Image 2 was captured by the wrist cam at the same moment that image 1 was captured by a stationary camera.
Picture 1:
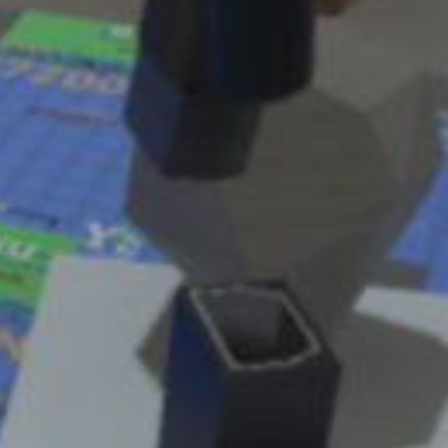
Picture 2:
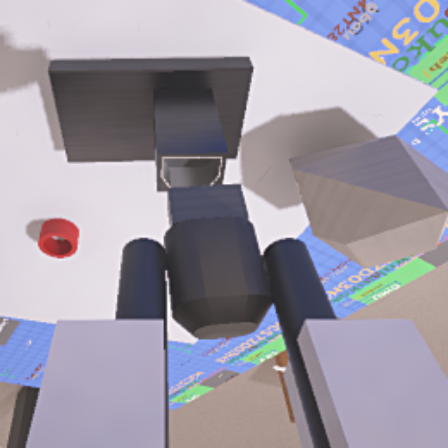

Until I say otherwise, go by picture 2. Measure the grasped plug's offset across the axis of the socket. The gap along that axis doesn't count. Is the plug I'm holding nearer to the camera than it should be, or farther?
It's nearer than it should be.
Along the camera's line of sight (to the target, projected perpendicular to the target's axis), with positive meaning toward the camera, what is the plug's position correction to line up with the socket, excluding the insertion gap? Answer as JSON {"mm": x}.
{"mm": -16.3}
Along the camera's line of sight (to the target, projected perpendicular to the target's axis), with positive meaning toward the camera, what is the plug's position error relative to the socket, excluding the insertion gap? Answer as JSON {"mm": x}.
{"mm": 16.3}
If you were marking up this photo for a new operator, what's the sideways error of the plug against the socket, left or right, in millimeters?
Right, 2.5 mm
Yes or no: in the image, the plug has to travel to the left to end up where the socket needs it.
Yes
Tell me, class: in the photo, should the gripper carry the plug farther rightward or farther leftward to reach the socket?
It should carry it farther leftward.
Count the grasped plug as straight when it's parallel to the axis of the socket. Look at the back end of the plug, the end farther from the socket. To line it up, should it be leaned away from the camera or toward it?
Toward it
